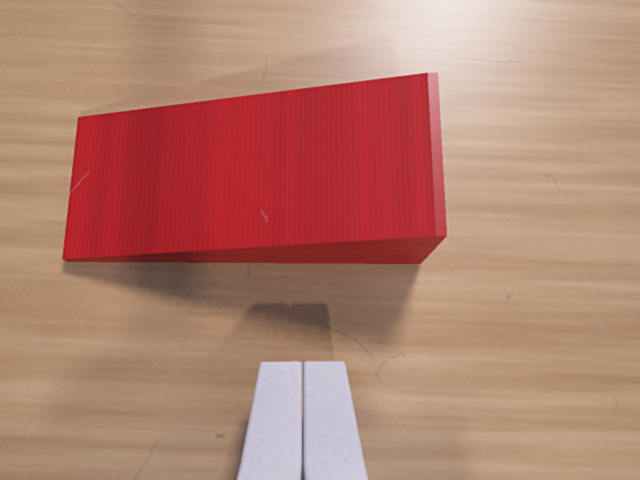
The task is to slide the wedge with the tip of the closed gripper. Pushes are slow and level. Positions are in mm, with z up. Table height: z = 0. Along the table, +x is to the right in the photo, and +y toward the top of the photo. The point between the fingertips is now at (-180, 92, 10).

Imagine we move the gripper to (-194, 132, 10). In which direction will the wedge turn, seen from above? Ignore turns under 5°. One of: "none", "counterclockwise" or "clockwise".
clockwise

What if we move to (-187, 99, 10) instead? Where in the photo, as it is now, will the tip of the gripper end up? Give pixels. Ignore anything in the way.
(268, 342)

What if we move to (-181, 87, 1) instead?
(298, 404)

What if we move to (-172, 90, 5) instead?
(344, 389)

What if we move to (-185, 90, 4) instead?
(280, 387)

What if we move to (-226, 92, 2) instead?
(73, 377)

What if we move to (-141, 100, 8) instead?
(497, 337)
